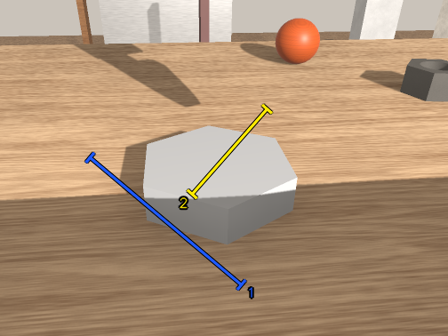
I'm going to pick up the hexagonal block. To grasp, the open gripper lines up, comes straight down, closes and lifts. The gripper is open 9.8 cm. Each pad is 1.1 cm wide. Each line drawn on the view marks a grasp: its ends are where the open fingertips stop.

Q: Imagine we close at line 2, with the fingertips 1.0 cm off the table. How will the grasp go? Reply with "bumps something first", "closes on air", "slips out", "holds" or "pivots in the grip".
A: bumps something first
